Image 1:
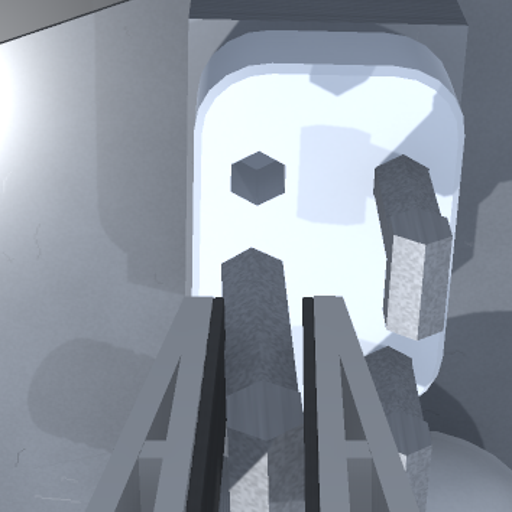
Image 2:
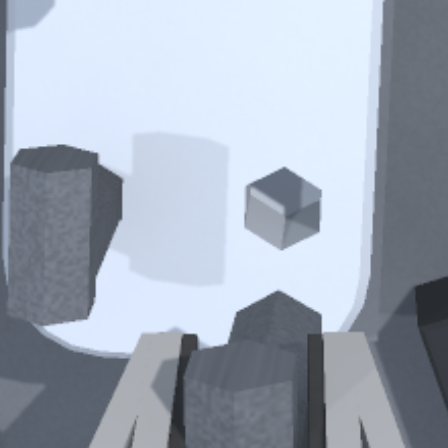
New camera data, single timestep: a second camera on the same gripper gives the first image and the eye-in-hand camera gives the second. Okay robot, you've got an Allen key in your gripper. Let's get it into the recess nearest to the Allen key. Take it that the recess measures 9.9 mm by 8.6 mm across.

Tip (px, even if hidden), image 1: [252, 275]
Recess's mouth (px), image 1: [258, 178]
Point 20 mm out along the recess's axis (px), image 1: [259, 250]
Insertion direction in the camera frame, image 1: [-0.01, -0.34, 0.94]
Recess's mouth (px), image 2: [282, 208]
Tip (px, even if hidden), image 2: [279, 334]
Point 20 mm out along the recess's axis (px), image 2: [273, 275]
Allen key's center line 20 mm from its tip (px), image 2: [258, 431]
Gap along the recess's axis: 2.92 cm
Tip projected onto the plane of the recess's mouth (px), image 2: [292, 228]
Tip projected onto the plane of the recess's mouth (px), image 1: [251, 166]
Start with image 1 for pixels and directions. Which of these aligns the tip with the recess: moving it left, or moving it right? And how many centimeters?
Right, 0.10 cm
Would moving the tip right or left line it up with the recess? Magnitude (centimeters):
Right, 0.10 cm
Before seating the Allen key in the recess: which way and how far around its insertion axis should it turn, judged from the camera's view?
clockwise 3°
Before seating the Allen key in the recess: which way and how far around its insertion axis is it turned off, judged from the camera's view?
counterclockwise 3°
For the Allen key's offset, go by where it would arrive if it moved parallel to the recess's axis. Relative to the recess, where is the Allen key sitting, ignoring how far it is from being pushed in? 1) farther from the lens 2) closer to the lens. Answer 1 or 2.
2
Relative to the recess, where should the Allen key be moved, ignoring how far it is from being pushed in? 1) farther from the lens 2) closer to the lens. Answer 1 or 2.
1
